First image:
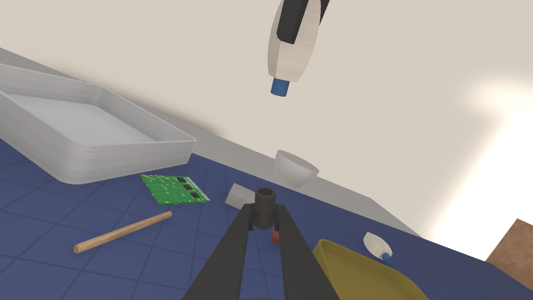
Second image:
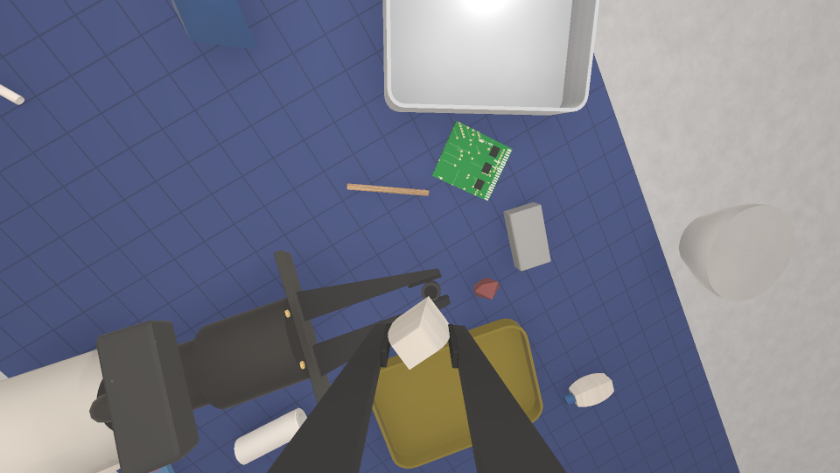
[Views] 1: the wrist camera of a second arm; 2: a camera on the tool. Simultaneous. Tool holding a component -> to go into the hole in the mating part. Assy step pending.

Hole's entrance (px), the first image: [265, 191]
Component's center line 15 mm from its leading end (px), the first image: [285, 65]
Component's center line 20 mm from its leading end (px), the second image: [422, 322]
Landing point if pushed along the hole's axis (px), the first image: [270, 193]
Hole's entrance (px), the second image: [430, 292]
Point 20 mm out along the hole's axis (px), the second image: [429, 294]
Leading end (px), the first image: [278, 94]
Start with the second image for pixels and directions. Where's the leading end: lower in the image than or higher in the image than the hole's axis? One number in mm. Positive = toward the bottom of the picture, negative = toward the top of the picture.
+4
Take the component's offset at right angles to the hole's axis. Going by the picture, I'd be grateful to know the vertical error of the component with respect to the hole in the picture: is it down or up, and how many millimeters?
Down, 4 mm
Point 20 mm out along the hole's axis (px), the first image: [267, 162]
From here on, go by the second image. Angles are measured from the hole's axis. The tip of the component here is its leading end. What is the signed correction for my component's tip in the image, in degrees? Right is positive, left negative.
-3°
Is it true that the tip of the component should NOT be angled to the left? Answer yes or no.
no
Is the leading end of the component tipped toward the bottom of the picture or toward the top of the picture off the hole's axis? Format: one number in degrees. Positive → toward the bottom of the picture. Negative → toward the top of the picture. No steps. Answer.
-11
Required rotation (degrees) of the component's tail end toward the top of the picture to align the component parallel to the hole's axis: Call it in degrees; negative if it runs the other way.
+11
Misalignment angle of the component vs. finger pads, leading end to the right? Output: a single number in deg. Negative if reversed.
+6
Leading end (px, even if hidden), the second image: [426, 308]
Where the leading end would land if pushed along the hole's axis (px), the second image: [430, 297]
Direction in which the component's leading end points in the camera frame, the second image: [0.11, -0.11, 0.99]
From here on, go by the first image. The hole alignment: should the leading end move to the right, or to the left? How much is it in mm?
Left, 3 mm
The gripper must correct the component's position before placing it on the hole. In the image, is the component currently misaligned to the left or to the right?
To the right
